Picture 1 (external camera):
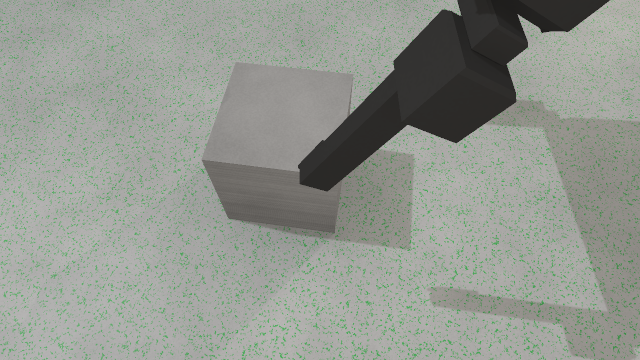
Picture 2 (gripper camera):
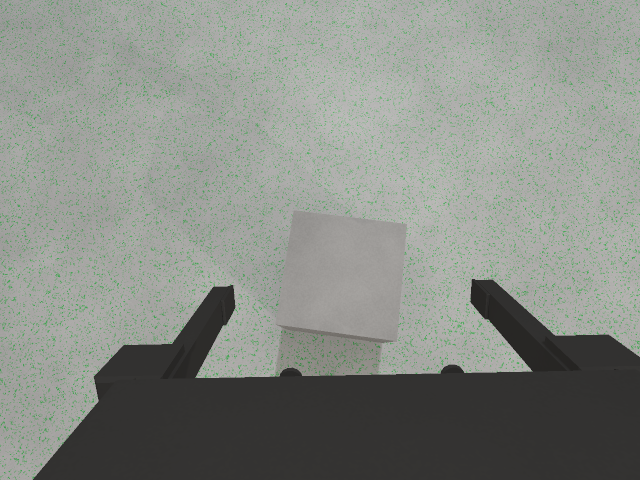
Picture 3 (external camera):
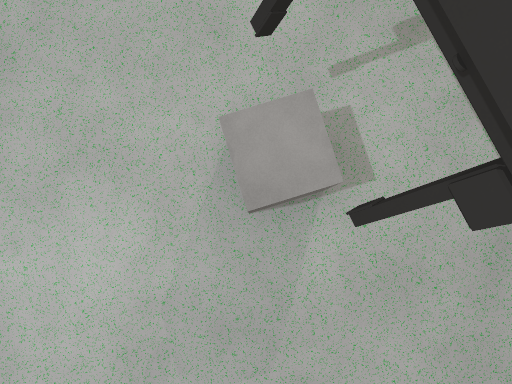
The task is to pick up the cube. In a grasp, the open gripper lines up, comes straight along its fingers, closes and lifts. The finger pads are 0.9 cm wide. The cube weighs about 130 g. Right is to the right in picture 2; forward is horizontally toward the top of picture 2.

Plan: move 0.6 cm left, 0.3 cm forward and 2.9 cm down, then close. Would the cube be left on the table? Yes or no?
No

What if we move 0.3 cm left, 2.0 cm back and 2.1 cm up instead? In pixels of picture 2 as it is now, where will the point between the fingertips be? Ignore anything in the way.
[346, 347]

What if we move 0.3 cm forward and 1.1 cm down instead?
[350, 289]
